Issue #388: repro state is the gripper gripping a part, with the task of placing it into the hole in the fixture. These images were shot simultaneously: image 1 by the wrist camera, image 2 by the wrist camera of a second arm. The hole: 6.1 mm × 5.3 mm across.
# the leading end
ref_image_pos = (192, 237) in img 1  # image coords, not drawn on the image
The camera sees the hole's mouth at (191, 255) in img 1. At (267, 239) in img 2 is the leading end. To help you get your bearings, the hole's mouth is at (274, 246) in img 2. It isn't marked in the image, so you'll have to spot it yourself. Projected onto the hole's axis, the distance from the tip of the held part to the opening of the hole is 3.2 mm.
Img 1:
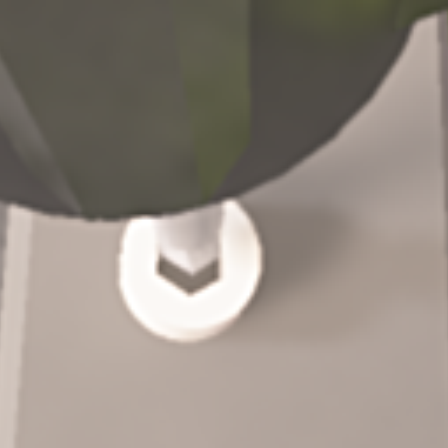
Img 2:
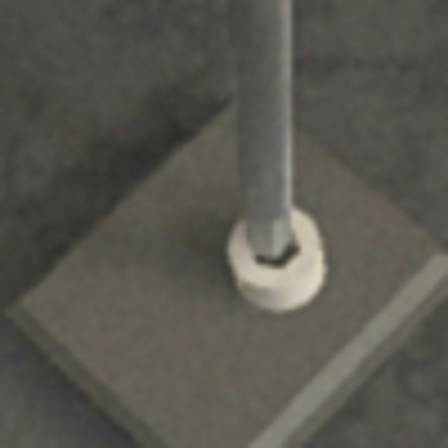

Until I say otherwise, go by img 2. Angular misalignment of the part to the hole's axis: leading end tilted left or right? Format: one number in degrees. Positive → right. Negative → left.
-4
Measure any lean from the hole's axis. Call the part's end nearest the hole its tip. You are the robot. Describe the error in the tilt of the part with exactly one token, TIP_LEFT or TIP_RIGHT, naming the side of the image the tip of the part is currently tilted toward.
TIP_LEFT
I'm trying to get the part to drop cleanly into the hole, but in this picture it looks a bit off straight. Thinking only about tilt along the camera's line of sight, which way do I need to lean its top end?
Away from the camera
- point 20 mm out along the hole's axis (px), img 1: (209, 198)
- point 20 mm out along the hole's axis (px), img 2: (254, 158)
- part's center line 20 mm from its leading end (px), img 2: (263, 156)
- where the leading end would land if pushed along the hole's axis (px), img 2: (270, 251)
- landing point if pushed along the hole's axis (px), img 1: (189, 245)
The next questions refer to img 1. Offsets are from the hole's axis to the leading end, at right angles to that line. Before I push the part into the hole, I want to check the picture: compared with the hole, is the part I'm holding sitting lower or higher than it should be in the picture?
higher
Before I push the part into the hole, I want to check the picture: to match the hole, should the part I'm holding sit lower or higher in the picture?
lower
